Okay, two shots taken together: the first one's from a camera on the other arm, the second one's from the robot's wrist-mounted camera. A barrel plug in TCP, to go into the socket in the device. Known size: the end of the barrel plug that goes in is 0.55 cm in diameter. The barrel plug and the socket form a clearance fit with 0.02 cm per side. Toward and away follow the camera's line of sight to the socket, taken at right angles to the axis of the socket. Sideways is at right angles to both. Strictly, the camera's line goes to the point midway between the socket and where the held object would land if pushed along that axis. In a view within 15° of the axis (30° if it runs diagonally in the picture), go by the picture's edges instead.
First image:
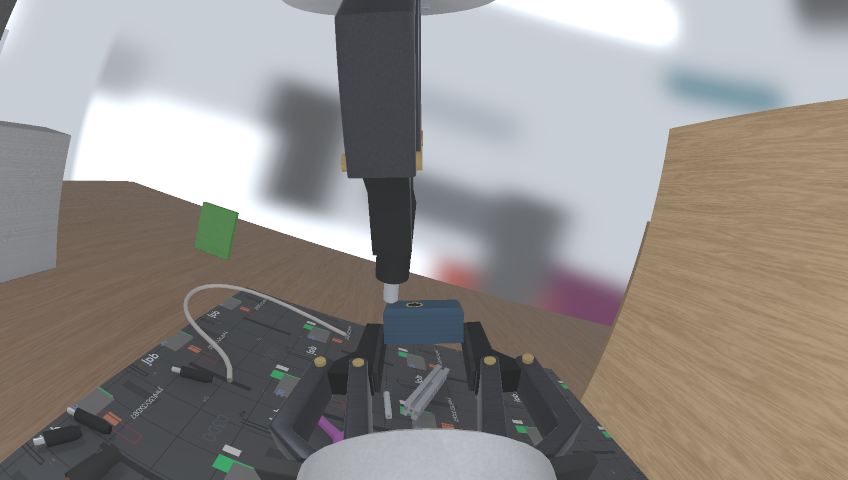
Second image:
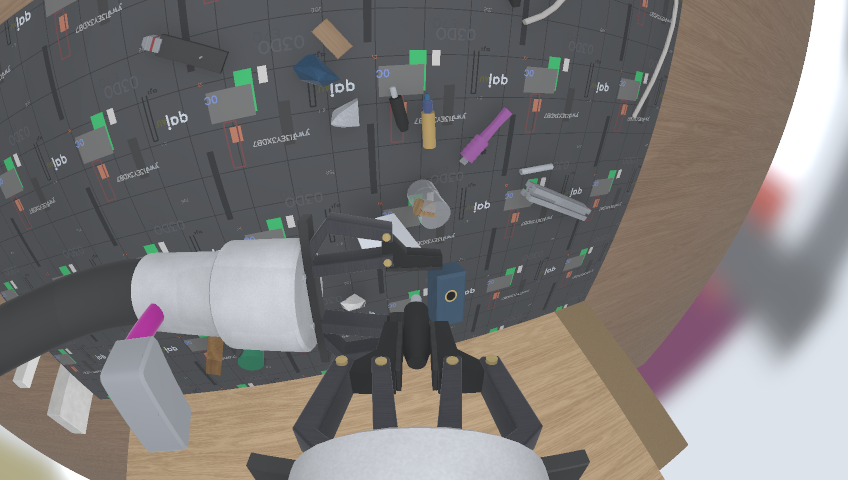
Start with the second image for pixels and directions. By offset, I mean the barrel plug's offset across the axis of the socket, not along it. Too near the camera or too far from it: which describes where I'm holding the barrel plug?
Too near the camera.
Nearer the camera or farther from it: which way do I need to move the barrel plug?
Farther from it.
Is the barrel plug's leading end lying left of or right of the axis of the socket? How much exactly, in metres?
left, 0.015 m
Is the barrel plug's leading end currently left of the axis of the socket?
yes
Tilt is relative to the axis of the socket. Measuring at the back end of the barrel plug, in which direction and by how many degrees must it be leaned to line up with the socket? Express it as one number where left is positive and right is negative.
-20°
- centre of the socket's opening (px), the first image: (414, 304)
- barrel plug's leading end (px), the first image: (390, 300)
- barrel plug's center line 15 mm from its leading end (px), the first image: (392, 265)
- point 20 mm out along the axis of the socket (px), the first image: (413, 261)
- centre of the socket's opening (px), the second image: (450, 295)
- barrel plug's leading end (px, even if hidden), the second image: (416, 297)
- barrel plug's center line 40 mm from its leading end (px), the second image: (416, 352)
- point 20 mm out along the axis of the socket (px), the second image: (467, 313)
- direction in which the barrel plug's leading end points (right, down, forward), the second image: [-0.03, -0.45, 0.89]
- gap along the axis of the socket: 0.008 m
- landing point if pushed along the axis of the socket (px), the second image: (410, 290)
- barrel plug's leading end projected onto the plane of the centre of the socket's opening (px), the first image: (391, 320)
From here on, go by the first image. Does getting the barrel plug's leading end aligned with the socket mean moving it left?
no
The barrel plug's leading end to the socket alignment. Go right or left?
right
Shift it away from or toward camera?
Away
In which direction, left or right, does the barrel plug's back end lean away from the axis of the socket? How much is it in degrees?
right, 6°
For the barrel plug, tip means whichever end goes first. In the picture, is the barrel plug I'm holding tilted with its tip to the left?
Yes
